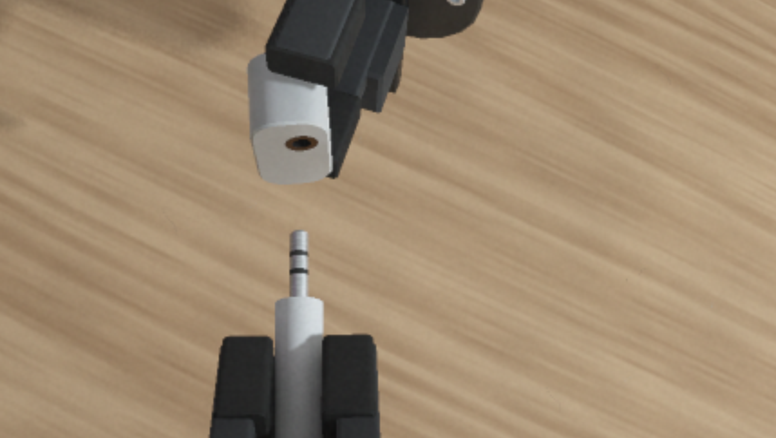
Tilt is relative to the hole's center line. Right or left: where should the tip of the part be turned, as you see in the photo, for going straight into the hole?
left

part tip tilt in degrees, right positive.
4

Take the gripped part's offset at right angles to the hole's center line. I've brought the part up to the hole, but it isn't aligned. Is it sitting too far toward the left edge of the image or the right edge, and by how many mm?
The left edge, 1.7 mm

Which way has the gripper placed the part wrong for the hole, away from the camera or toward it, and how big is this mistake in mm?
Toward the camera, 2.0 mm.
